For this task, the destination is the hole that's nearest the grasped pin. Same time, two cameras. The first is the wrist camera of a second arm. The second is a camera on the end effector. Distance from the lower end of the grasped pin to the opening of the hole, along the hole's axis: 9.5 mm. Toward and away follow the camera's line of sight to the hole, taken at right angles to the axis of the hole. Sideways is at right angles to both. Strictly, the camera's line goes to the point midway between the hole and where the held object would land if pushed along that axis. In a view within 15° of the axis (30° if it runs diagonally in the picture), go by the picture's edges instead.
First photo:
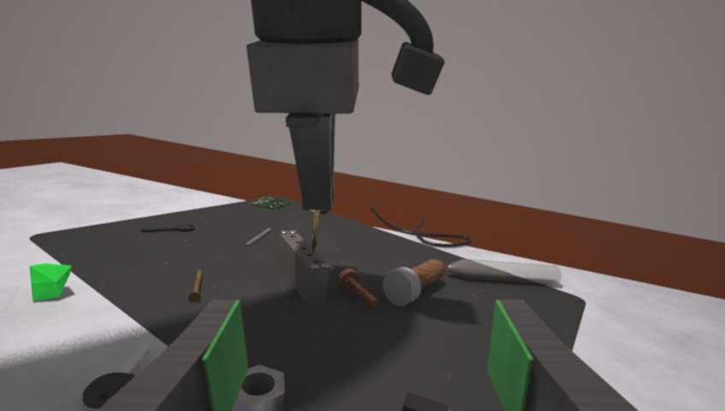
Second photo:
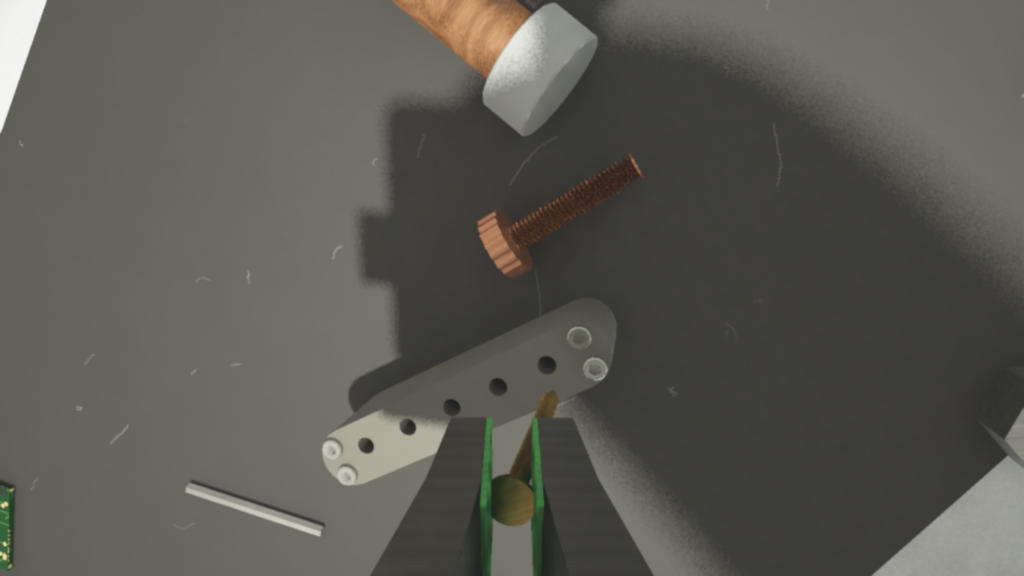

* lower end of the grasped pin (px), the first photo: (313, 252)
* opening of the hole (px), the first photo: (316, 261)
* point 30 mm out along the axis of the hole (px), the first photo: (319, 226)
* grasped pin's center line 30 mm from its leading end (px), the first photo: (316, 215)
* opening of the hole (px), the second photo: (546, 365)
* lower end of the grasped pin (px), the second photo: (554, 391)
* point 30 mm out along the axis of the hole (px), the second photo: (523, 413)
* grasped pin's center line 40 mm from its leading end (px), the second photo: (519, 478)
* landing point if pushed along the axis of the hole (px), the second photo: (559, 377)
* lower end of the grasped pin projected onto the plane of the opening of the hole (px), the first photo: (311, 263)
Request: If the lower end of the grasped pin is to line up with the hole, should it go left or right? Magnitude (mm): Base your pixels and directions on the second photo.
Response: left, 4.1 mm
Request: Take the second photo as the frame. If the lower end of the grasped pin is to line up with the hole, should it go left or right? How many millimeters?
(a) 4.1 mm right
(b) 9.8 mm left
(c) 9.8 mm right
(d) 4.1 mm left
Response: d
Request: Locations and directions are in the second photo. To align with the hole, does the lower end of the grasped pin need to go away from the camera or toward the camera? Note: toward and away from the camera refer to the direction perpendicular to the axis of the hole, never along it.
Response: toward
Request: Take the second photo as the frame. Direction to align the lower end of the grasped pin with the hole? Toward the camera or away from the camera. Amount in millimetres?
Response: toward, 1.5 mm
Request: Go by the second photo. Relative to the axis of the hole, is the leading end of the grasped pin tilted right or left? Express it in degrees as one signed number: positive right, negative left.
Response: 0.0
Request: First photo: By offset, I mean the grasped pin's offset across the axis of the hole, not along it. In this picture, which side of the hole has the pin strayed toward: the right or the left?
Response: It has strayed toward the left.
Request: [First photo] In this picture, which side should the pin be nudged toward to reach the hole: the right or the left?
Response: It should be nudged toward the right.
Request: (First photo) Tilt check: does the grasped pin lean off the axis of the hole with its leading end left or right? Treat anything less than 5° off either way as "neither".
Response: neither
